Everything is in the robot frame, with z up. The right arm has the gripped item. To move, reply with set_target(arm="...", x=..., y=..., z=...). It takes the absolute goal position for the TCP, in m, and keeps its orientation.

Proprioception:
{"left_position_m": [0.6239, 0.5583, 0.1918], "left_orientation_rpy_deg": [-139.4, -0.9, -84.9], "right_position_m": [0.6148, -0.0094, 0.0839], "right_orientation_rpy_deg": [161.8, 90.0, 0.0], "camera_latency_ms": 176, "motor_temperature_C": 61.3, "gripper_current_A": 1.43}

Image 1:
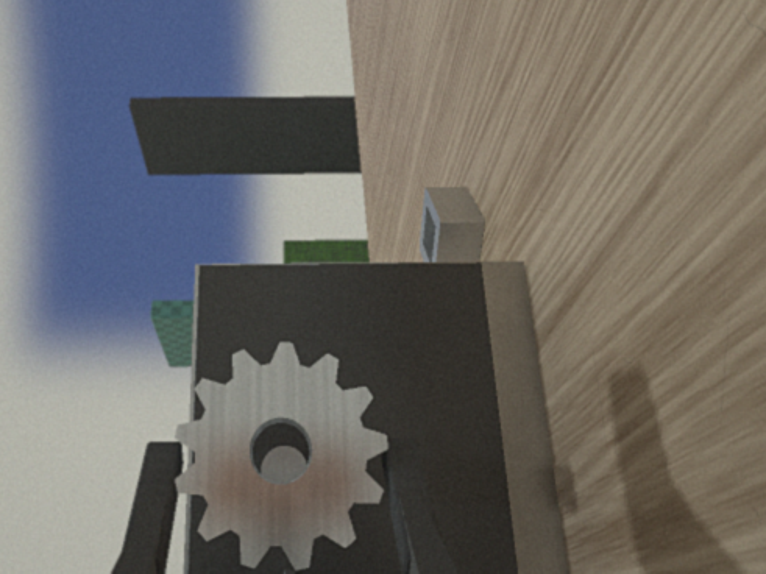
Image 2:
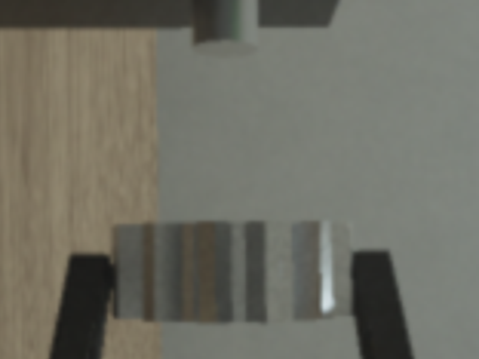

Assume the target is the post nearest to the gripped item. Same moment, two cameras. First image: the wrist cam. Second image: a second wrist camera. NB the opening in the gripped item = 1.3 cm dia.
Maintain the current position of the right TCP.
set_target(arm="right", x=0.6148, y=-0.0094, z=0.0839)
